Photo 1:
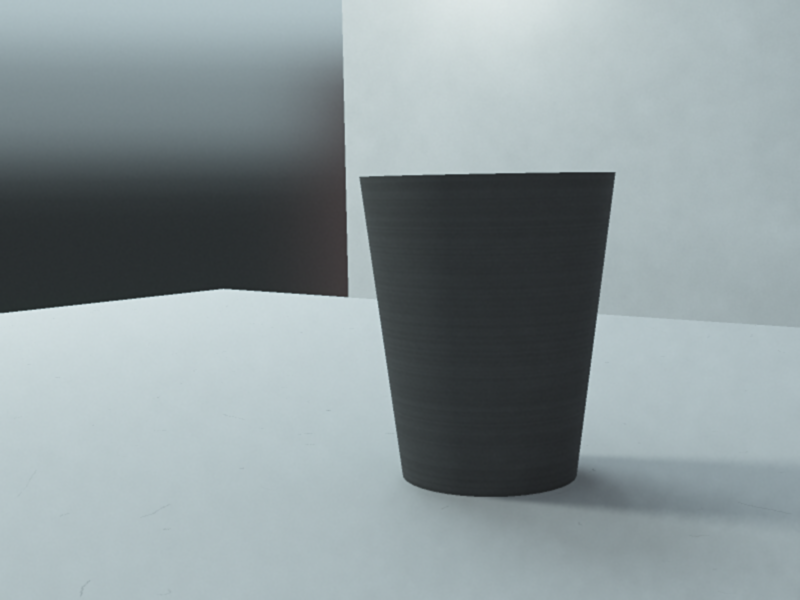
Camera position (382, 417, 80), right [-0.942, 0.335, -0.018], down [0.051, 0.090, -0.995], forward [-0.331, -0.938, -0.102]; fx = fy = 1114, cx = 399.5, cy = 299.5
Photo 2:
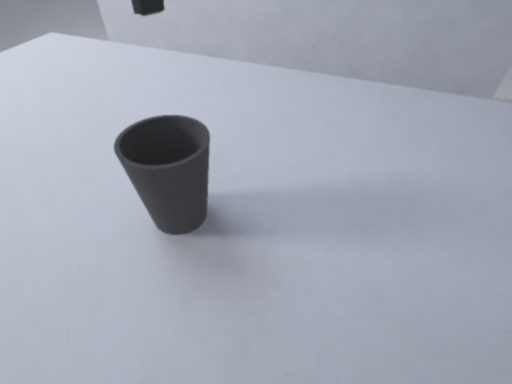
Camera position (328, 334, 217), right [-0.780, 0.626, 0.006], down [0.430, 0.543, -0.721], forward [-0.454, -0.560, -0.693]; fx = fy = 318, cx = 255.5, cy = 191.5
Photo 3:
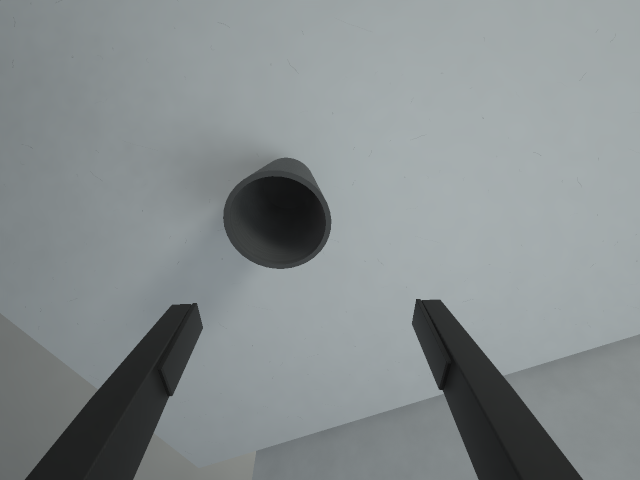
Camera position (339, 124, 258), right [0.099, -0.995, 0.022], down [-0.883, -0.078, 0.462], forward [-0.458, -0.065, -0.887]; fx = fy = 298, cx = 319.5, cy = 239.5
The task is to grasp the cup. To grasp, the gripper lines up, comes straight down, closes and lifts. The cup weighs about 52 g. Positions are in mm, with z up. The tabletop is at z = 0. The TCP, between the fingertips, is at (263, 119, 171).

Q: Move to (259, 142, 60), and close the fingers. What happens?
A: It's held firmly, and lifts cleanly.
